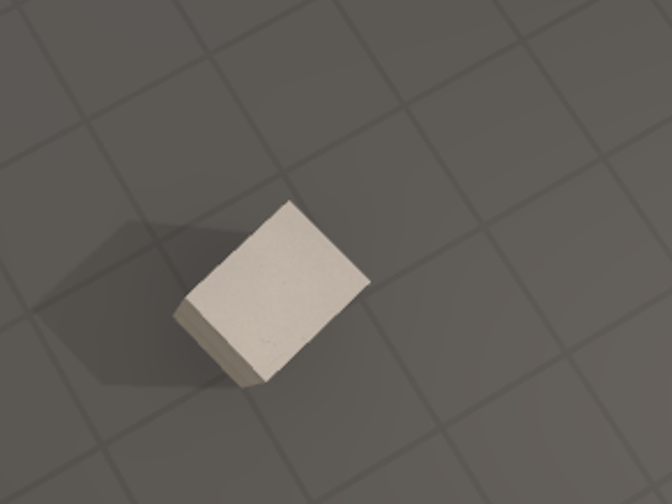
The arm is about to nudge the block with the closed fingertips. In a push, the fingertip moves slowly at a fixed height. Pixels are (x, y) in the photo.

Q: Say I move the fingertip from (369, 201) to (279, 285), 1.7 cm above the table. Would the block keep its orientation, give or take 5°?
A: Yes
